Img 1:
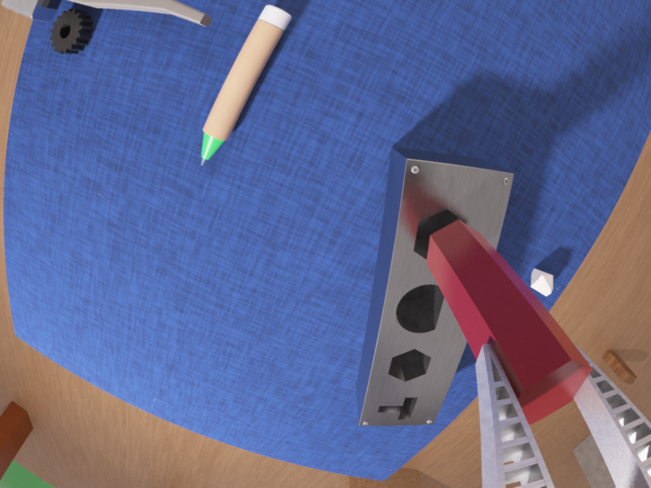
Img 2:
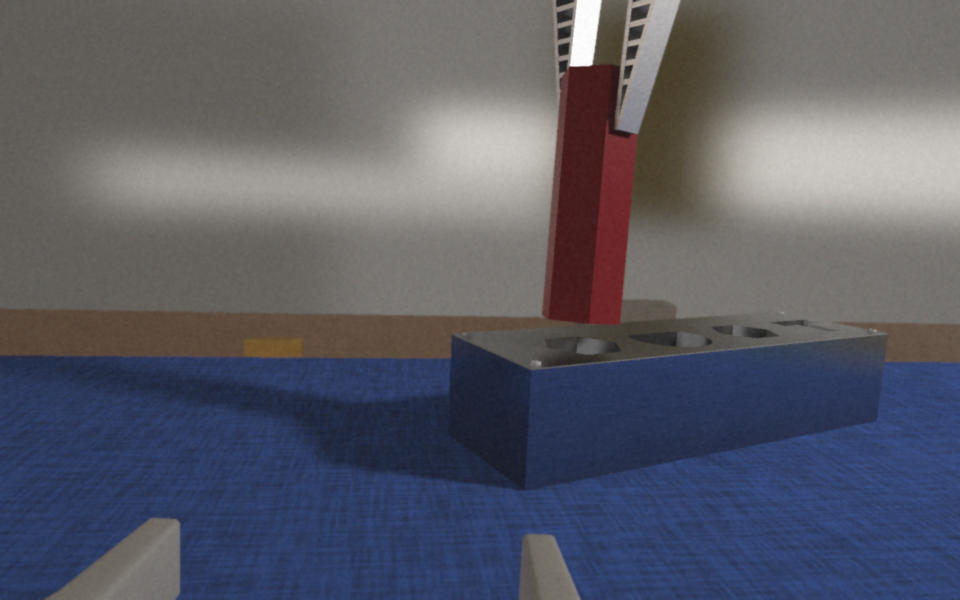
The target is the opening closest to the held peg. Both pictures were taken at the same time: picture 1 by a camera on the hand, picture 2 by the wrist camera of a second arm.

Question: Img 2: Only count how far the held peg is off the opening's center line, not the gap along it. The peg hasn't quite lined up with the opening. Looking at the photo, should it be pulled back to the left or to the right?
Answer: It should be pulled back to the right.

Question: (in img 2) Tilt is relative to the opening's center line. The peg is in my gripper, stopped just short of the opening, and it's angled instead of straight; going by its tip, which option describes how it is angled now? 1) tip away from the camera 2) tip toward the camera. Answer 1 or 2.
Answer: 2

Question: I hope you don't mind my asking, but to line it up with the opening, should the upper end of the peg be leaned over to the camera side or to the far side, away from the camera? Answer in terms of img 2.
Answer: Camera side

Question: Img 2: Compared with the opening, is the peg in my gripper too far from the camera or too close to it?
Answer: It's too far from the camera.

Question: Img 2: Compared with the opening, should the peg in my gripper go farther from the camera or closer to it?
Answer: It should go closer to the camera.

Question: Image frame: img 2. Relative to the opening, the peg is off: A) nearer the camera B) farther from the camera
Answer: B
